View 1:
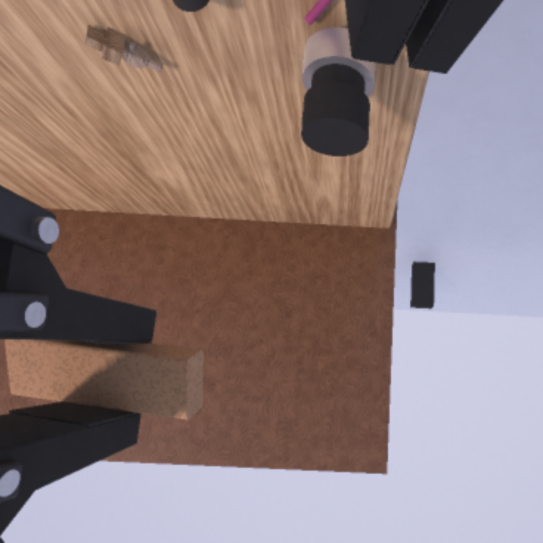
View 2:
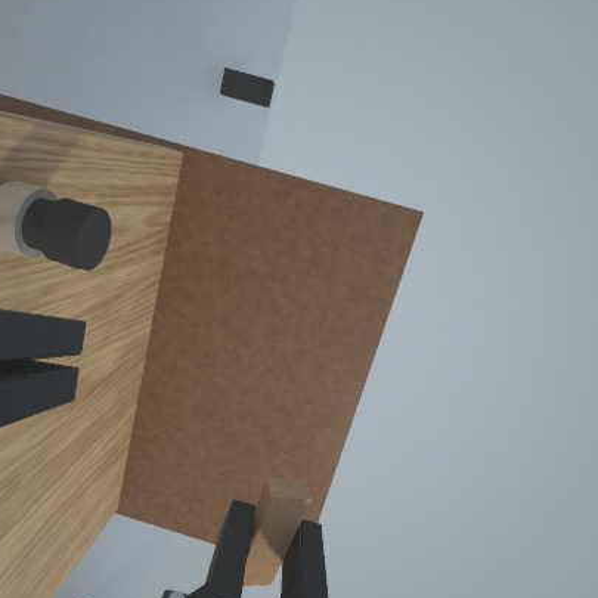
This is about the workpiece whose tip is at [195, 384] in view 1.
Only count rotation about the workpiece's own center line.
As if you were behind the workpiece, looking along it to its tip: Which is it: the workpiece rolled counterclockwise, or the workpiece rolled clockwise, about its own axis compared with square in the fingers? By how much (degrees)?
clockwise, 17.0°
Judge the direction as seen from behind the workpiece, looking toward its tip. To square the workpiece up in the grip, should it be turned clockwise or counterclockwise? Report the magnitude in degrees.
counterclockwise, 17.0°
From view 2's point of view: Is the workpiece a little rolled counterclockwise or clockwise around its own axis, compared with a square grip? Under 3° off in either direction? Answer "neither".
counterclockwise
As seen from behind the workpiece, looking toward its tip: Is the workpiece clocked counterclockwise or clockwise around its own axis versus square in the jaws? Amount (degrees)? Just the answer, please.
clockwise, 17.0°
